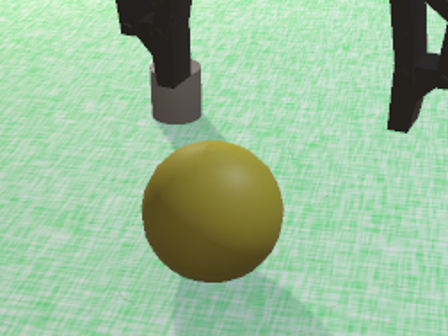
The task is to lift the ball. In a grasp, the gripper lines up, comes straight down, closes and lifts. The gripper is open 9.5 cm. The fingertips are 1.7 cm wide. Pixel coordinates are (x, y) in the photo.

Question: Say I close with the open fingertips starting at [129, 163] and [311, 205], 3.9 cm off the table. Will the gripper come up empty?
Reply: No
